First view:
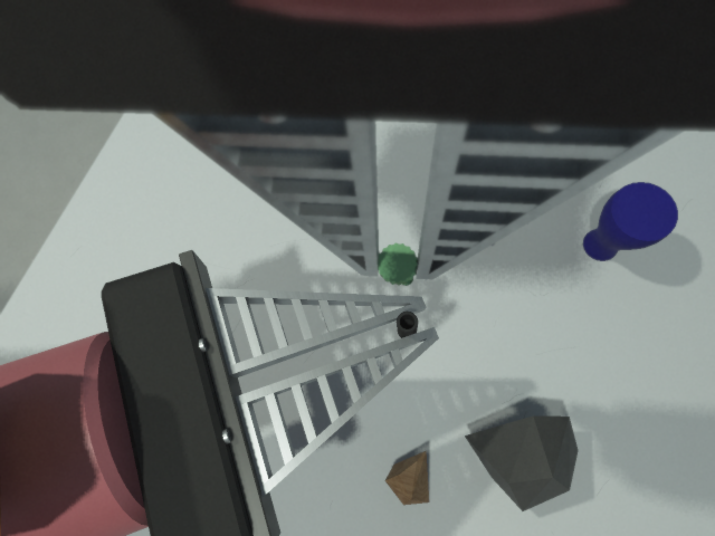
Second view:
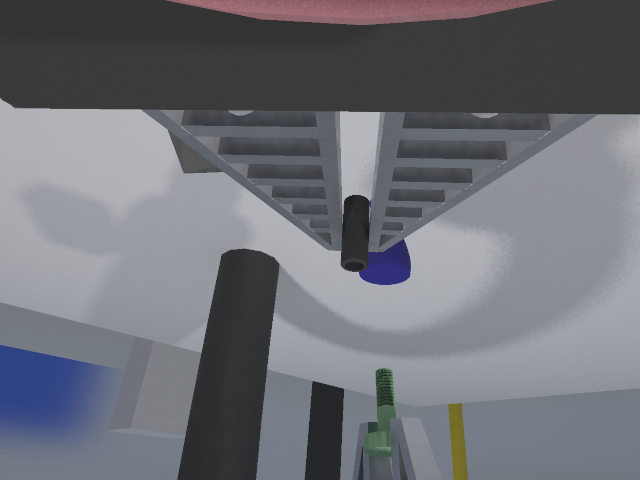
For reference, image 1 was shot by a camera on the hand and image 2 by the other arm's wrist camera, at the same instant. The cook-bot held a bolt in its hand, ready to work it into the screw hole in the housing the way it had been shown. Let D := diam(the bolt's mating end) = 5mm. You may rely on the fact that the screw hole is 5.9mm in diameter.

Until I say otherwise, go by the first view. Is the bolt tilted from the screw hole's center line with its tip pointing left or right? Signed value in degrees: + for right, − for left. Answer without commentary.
+8
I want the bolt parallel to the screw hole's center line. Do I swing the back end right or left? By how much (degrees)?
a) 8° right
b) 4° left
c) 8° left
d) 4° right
a
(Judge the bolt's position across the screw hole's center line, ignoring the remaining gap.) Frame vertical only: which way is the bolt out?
Toward the top
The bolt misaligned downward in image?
No
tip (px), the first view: (406, 278)
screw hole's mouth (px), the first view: (407, 321)
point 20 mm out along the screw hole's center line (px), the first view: (407, 312)
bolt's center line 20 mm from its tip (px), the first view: (396, 262)
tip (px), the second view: (384, 371)
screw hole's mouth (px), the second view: (354, 266)
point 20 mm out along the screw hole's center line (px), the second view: (352, 329)
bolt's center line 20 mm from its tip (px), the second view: (388, 450)
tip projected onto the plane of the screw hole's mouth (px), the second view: (383, 272)
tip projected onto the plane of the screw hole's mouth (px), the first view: (406, 297)
